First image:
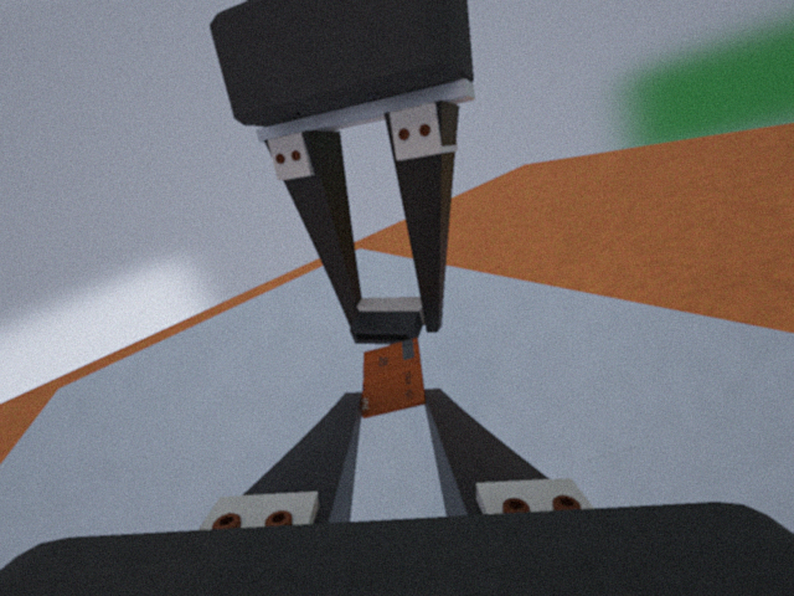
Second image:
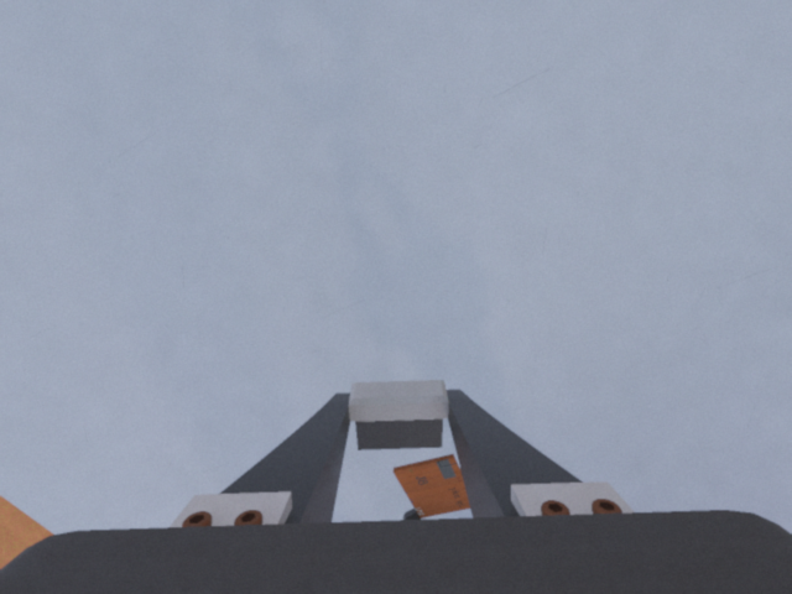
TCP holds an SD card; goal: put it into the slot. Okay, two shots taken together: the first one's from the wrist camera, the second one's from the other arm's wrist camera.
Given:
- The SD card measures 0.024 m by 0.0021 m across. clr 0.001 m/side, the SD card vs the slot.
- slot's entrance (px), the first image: (381, 338)
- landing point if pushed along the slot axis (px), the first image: (396, 333)
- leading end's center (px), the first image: (390, 346)
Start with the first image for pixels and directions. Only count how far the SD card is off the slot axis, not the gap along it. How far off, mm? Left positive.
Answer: -5.2 mm
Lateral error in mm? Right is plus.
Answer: 5.2 mm
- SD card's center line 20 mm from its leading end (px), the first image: (392, 383)
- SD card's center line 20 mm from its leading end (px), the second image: (439, 493)
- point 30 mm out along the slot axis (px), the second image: (401, 495)
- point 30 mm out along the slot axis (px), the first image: (356, 390)
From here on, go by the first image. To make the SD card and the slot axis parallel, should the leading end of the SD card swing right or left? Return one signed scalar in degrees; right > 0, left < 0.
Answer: 18
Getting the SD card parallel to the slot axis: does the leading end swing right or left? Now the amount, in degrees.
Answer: 18 deg right
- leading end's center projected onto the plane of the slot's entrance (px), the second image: (422, 446)
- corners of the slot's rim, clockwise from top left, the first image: (354, 334), (407, 335), (409, 342), (357, 340)
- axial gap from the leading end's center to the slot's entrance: 8.2 mm
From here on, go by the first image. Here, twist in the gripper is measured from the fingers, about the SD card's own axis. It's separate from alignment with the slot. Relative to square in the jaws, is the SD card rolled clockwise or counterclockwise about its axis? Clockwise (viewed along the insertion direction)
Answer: counterclockwise
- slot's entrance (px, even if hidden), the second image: (399, 440)
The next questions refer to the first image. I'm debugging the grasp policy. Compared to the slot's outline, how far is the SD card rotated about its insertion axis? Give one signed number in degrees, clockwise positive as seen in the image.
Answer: -3°
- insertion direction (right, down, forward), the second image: [-0.03, -0.91, -0.42]
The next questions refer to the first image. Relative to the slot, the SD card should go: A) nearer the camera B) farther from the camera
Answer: B
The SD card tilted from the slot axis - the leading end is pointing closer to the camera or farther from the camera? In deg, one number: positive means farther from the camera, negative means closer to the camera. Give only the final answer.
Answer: 8
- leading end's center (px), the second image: (422, 462)
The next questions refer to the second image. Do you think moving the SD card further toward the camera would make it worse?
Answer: Yes
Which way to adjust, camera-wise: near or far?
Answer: Far.
